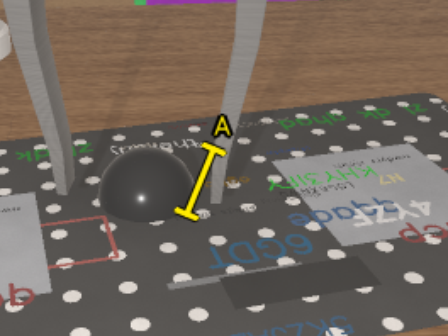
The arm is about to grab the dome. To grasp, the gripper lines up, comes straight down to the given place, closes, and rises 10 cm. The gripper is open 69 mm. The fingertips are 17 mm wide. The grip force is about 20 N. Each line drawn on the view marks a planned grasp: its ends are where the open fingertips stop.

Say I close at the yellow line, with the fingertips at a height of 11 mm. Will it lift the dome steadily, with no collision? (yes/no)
no
